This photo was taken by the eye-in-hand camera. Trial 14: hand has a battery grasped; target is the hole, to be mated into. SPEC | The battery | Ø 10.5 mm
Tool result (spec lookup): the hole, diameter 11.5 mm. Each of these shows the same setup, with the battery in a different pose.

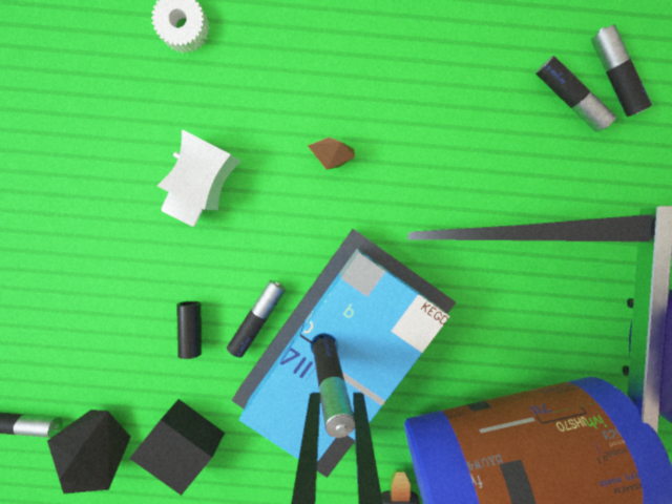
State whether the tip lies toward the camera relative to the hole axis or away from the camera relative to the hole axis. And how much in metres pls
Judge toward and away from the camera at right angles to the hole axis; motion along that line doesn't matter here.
0.0000 m

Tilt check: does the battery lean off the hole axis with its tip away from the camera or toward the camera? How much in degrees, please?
Toward, 15°

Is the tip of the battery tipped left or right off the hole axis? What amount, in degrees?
Left, 10°

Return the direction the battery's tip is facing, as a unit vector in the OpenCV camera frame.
[-0.16, -0.36, 0.92]

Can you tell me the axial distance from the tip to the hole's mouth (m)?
0.0019 m

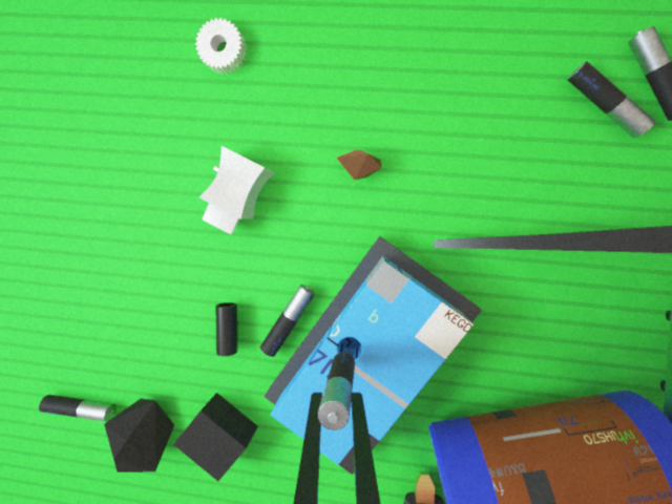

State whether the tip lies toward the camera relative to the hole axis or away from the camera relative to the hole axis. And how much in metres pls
Away, 0.0035 m

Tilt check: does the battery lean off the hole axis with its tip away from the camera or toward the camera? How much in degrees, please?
0°

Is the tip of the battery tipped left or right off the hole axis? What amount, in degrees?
0°

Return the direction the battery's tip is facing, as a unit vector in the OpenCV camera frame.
[0.10, -0.10, 0.99]

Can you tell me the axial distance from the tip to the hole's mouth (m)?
0.0086 m

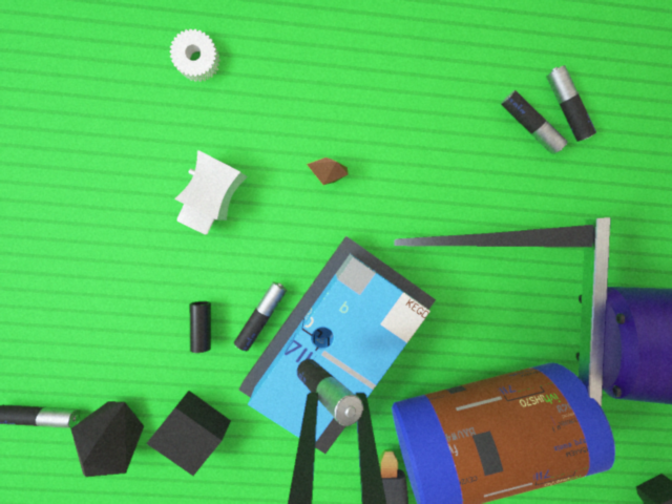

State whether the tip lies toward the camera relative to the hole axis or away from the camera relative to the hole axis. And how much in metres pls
Away, 0.0060 m

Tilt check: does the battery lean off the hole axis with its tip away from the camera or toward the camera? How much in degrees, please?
Away, 5°

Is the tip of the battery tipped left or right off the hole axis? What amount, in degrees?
Left, 21°

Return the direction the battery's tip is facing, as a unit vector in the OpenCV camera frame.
[-0.40, -0.01, 0.92]

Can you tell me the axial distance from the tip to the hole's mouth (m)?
0.0270 m

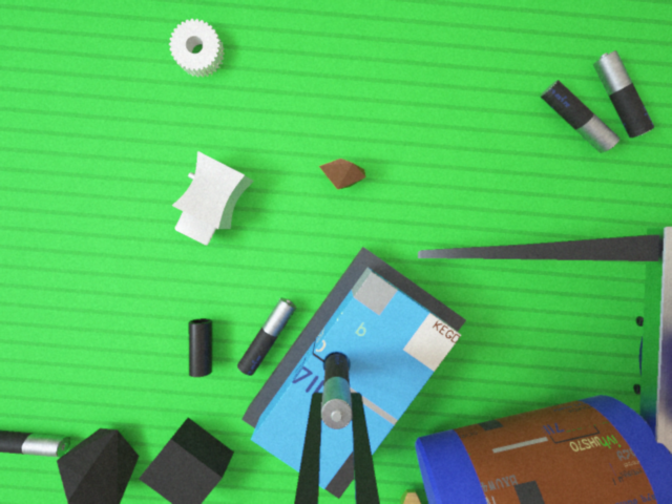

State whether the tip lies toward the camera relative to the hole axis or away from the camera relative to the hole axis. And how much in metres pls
0.0000 m

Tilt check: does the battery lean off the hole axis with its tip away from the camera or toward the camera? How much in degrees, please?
0°

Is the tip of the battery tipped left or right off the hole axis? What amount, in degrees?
0°

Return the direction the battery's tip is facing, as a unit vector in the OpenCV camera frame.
[0.00, -0.06, 1.00]

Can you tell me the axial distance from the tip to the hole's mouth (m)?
0.0002 m

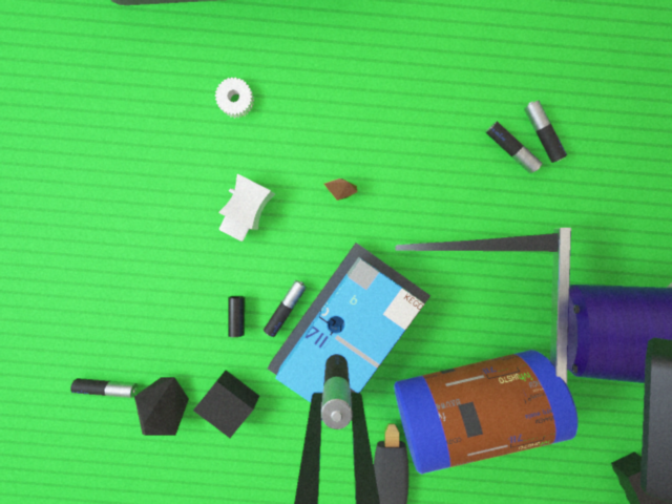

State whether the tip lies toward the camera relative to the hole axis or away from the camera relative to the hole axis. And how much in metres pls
0.0000 m

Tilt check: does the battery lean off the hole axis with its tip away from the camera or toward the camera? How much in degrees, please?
0°

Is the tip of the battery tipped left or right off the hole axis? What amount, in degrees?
0°

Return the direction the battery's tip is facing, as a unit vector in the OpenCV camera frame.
[0.00, -0.06, 1.00]

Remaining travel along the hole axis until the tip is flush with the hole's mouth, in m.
Unclear from this far: roughly 0.0610 to 0.0860 m. A closer look would settle it.
